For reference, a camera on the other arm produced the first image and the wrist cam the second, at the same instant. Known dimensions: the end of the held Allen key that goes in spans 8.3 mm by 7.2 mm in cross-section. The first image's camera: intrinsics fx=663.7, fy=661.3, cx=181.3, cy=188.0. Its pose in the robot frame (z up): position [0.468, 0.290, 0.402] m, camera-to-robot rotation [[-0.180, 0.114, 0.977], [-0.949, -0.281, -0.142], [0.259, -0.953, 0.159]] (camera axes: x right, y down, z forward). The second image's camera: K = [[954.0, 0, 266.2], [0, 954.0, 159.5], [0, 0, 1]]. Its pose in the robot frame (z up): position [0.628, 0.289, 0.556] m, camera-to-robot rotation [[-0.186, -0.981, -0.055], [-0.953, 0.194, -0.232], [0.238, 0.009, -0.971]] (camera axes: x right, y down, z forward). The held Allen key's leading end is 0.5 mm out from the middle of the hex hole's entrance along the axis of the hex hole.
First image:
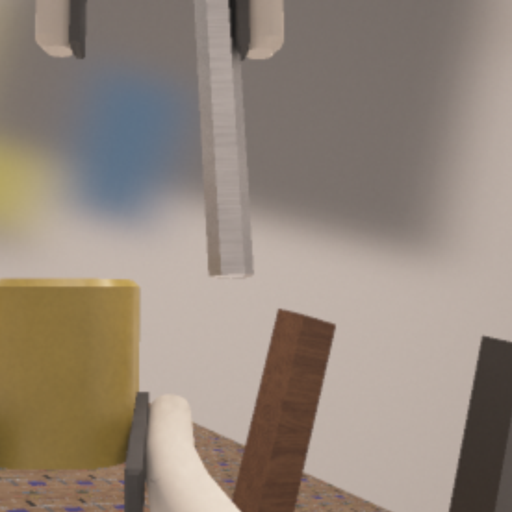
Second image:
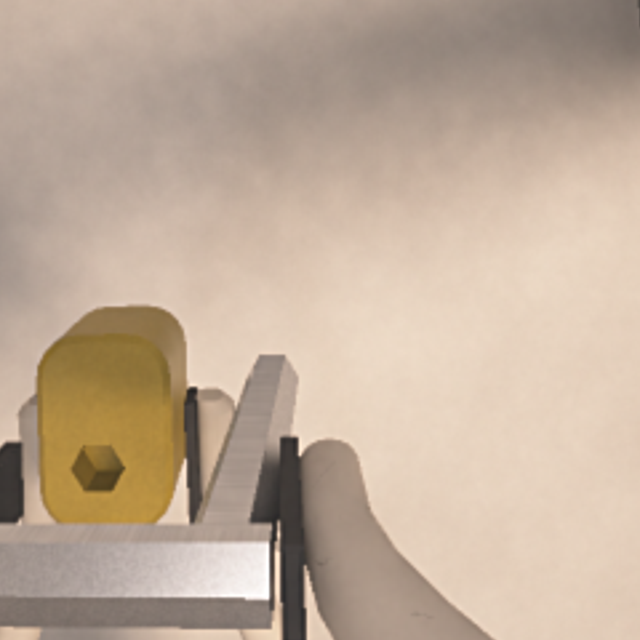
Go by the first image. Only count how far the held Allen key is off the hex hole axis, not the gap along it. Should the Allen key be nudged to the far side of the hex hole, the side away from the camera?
No
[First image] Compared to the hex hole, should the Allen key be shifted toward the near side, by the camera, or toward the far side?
Toward the near side, 13.7 mm.
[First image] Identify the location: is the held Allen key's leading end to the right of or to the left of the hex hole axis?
right
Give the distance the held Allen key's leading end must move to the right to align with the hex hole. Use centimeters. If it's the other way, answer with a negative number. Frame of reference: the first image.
-2.89
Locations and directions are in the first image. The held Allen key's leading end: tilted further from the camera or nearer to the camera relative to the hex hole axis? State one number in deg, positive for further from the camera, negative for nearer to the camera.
-1
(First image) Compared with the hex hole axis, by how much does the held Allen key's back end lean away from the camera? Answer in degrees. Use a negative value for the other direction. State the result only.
1
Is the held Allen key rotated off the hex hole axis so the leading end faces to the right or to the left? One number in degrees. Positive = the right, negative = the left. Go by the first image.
3
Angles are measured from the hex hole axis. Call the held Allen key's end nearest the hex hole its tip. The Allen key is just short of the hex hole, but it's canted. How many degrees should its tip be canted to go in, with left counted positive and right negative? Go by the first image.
+3°
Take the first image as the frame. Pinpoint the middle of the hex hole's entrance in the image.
(61, 279)
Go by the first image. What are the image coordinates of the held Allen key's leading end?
(231, 278)
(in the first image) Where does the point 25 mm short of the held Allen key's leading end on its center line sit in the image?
(223, 144)
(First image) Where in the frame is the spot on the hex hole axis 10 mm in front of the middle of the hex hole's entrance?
(63, 217)
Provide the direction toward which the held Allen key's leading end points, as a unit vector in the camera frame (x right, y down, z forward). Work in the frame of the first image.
[0.05, 0.99, -0.16]
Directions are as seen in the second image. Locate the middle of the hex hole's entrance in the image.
(97, 468)
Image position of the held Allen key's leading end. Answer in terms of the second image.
(273, 376)
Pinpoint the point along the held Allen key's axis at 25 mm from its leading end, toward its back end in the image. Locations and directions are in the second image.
(261, 421)
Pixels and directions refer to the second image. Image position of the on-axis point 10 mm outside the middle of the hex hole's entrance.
(84, 491)
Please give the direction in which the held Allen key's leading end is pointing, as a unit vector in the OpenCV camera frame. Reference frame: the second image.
[0.07, -0.01, 1.00]
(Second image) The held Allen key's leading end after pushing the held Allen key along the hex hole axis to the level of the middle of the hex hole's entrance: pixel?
(273, 376)
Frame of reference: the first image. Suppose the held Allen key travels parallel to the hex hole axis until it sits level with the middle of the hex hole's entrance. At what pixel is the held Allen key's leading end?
(231, 280)
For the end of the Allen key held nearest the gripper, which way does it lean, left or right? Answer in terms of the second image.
left
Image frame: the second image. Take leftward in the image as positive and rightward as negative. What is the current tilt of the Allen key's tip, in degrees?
-3°
